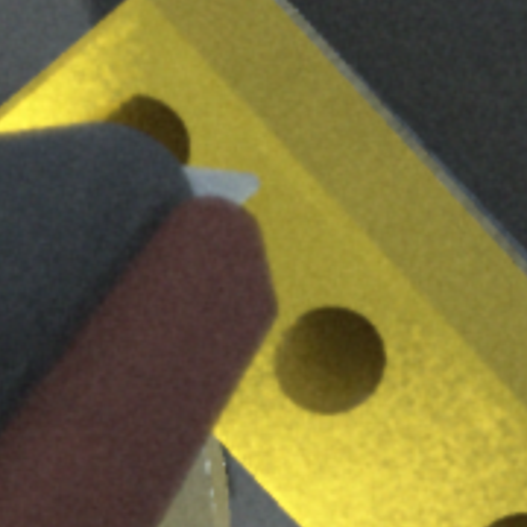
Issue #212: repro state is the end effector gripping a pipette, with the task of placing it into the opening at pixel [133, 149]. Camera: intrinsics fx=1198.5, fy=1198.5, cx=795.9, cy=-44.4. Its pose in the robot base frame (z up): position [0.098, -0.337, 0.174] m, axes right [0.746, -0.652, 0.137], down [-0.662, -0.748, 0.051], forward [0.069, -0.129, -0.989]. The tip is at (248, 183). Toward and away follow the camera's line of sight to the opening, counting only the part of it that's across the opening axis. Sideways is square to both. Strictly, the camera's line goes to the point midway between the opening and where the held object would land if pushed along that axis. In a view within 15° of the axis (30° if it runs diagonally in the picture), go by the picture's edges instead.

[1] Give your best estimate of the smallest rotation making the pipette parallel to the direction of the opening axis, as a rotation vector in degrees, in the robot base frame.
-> [4, -2, 0]
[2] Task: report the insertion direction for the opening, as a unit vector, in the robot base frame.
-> [0.00, -0.07, -1.00]
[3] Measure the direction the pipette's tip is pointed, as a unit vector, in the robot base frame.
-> [-0.04, -0.14, -0.99]
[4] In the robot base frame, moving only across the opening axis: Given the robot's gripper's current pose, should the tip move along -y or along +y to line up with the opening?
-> +y
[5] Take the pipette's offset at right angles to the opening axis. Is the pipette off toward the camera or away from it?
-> toward
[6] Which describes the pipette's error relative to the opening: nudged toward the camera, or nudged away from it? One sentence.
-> It's nudged toward the camera.
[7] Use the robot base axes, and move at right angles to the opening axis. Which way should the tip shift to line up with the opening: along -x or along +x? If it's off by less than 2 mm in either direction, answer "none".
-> -x
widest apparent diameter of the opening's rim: 116 px
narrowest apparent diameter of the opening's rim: 110 px
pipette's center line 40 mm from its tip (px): (42, 243)
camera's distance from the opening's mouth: 14.7 cm
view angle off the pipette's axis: 21°
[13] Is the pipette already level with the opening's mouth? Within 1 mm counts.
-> yes
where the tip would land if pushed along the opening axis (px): (249, 183)
